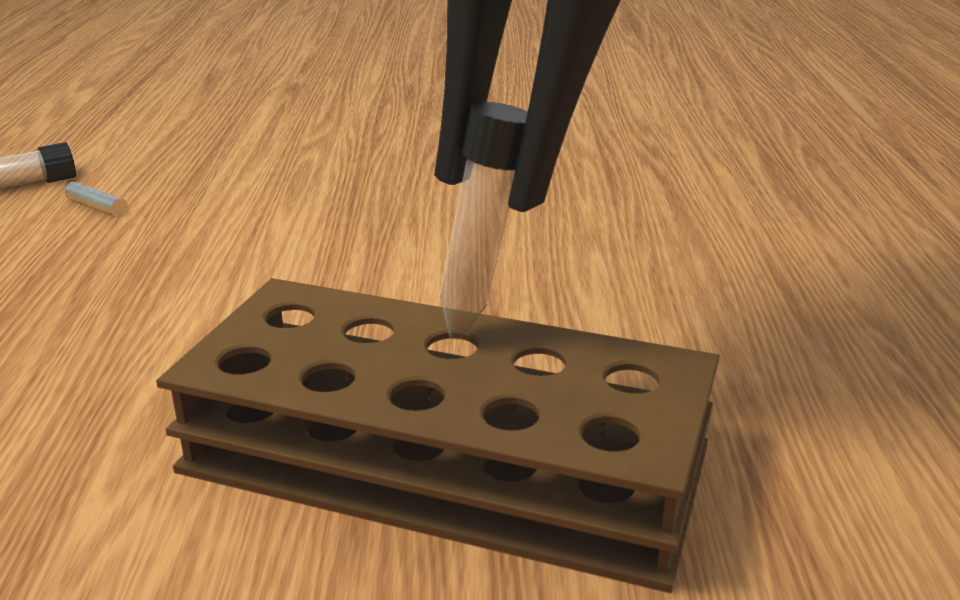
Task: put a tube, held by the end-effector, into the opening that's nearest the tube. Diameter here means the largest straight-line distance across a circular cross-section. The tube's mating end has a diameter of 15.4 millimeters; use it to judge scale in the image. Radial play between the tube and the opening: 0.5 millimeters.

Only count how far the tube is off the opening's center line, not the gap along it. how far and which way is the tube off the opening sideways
1.2 mm right
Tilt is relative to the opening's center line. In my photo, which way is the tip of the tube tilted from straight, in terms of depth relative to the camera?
Toward the camera
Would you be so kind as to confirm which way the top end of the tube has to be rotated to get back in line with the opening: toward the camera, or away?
Toward
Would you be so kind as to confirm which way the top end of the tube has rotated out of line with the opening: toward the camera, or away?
Away
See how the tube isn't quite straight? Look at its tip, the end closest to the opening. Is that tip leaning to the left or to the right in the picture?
Left
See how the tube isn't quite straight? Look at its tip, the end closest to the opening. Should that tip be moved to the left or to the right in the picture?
Right
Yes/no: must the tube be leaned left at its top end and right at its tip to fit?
yes
